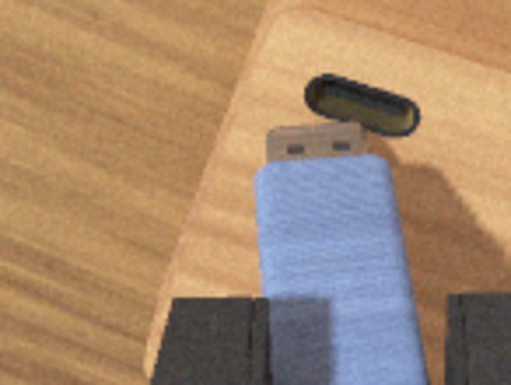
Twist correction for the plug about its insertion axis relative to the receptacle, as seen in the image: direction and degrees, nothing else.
clockwise 19.9°
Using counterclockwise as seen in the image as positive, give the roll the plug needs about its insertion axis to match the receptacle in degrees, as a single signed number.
-19.9
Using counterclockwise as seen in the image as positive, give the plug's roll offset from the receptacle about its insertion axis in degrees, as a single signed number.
19.9
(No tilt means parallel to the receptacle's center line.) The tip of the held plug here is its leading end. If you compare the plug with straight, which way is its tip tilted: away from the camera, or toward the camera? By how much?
Toward the camera, 5.9 degrees
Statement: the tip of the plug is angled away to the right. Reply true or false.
false
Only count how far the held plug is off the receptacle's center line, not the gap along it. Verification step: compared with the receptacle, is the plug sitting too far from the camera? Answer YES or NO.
YES
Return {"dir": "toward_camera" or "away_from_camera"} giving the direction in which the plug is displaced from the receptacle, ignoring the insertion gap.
{"dir": "away_from_camera"}
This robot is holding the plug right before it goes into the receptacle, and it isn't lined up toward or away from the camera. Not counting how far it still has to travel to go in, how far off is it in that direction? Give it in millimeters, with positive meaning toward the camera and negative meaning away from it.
-2 mm
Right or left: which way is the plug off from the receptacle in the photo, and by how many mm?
Left, 4 mm
